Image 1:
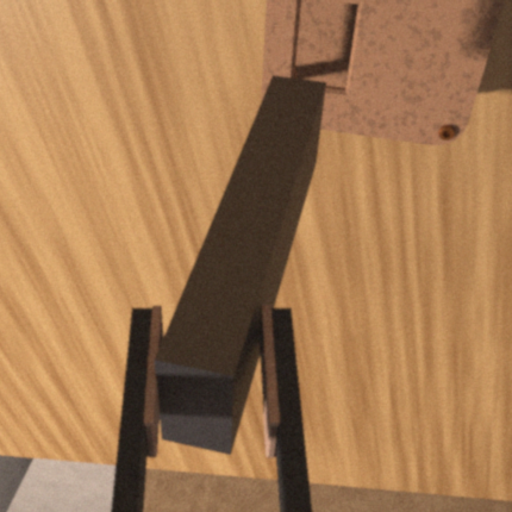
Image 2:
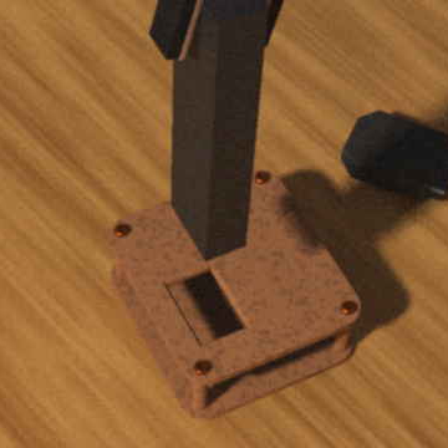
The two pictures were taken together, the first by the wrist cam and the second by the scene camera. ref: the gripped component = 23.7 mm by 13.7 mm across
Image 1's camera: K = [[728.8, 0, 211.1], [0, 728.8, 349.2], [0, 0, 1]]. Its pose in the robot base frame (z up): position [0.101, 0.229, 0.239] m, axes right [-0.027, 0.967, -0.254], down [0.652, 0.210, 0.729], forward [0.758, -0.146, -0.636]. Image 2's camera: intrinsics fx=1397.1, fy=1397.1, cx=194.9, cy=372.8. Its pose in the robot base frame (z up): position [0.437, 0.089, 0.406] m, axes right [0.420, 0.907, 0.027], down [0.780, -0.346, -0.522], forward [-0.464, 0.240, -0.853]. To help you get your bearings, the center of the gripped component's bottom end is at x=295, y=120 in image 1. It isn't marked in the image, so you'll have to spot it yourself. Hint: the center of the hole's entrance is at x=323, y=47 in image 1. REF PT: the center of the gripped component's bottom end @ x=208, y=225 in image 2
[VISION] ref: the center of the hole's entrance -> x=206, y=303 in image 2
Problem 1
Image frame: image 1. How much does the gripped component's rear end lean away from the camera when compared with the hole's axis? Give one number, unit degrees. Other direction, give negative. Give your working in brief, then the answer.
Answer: Tip at x=295, y=120
50 mm back along its center line: x=253, y=242
If it were straight, that would be at x=253, y=241
The difference has a component of 0.6 px away from the camera
At about 3.47 px/mm, that's 0.6 / 3.47 = 0.2 mm
Its rear end leans asin(0.2 / 50) = 0° that way
=> 0
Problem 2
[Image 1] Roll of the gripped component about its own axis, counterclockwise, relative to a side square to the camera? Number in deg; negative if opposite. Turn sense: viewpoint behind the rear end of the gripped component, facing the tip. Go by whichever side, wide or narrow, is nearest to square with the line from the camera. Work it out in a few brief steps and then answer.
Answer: Across its tip, its midline runs from x=269, y=117 to x=321, y=124
Square to the camera, that would run from x=270, y=112 to x=320, y=129
So it's rolled about 12° counterclockwise
=> 12
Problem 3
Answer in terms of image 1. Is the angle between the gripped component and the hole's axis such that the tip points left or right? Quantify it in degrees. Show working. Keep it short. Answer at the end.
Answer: Tip at x=295, y=120
50 mm back along its center line: x=253, y=242
If it were straight, that would be at x=253, y=241
The difference has a component of 0.6 px left
At about 4.57 px/mm, that's 0.6 / 4.57 = 0.1 mm
Its rear end leans asin(0.1 / 50) = 0° that way
=> 0°
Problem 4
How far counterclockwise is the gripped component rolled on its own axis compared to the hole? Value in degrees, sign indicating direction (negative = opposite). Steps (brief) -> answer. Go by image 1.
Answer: Across its tip, its midline runs from x=269, y=117 to x=321, y=124
Matched to the hole, that would run from x=269, y=117 to x=321, y=124
So it's rolled about 0°
=> 0
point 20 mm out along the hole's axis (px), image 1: x=312, y=80
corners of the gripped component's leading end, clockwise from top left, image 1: x=272, y=75, x=326, y=82, x=316, y=163, x=267, y=155
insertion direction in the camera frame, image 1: [0.25, -0.73, 0.64]
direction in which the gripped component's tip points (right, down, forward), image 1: [0.26, -0.73, 0.63]
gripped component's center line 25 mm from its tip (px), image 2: x=210, y=172
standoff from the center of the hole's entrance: 42.3 mm
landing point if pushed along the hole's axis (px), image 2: x=203, y=303
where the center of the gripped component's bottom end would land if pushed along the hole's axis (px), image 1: x=321, y=46
